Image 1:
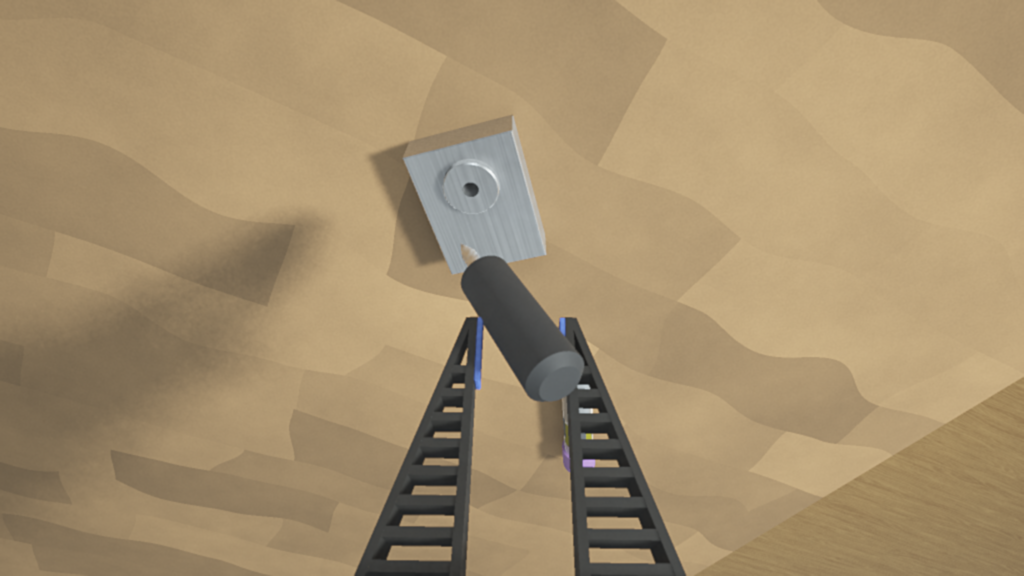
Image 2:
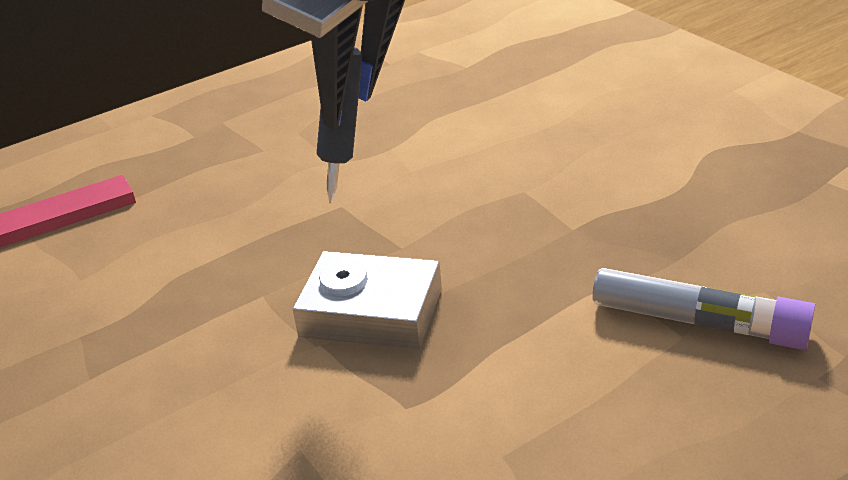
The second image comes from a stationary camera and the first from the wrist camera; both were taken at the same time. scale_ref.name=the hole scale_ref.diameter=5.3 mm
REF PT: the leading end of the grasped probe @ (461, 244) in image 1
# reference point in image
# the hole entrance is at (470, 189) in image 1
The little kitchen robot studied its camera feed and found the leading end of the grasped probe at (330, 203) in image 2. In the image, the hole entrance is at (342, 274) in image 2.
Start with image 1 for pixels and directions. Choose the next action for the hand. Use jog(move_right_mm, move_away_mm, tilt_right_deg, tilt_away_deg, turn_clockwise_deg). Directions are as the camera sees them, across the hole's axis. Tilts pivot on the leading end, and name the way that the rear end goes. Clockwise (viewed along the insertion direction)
jog(0.2, 0.5, -24, 7, 0)
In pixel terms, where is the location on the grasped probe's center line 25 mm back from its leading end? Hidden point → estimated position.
(497, 295)
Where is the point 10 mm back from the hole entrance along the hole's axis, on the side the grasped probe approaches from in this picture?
(468, 205)
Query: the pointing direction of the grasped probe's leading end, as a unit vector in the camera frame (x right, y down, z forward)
[-0.41, -0.55, 0.73]
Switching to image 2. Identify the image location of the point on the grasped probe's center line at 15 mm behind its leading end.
(333, 162)
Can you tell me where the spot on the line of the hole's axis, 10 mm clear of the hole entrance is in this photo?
(339, 253)
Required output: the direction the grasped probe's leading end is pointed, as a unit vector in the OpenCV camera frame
[-0.11, 0.97, 0.22]
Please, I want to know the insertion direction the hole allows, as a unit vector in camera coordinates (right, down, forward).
[0.08, 0.81, 0.58]
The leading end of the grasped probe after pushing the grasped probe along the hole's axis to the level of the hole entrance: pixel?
(341, 274)
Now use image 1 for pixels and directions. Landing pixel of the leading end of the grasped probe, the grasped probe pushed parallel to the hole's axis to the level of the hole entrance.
(470, 188)
